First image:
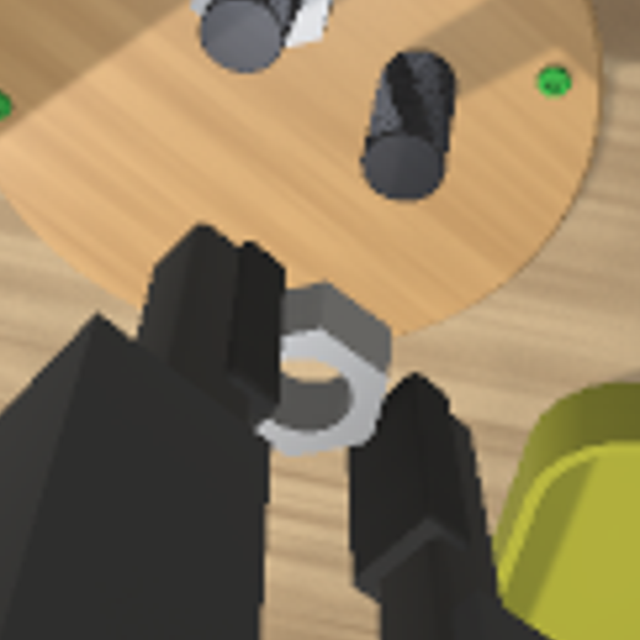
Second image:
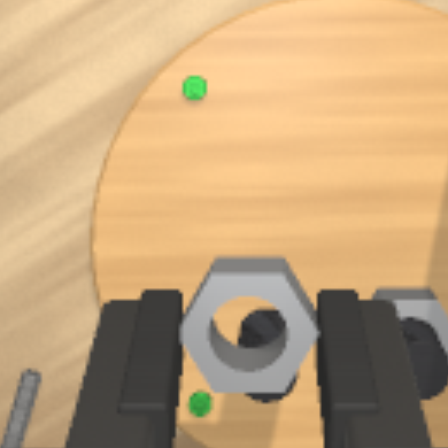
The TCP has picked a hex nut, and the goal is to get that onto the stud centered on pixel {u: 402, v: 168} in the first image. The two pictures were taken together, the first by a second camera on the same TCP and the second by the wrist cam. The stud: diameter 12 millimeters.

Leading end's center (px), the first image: (311, 345)
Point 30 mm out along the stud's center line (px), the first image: (377, 303)
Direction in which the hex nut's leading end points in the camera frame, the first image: [0.08, -0.48, 0.87]
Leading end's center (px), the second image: (250, 312)
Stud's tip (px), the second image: (267, 373)
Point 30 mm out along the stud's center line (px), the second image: (268, 435)
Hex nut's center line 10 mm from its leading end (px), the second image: (248, 333)
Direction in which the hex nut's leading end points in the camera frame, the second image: [0.03, -0.16, 0.99]
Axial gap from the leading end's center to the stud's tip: 21.1 mm
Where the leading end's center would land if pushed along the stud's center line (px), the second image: (251, 281)
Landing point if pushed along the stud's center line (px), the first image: (334, 251)

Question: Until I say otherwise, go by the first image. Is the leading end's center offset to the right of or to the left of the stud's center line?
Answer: Left

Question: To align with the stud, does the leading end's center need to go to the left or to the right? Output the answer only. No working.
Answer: Right

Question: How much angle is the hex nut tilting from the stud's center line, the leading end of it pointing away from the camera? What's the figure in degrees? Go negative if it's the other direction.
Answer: +2

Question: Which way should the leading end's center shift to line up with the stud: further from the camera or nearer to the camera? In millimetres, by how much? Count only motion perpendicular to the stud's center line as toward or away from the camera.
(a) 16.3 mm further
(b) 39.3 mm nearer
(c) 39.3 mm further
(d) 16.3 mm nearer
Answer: d
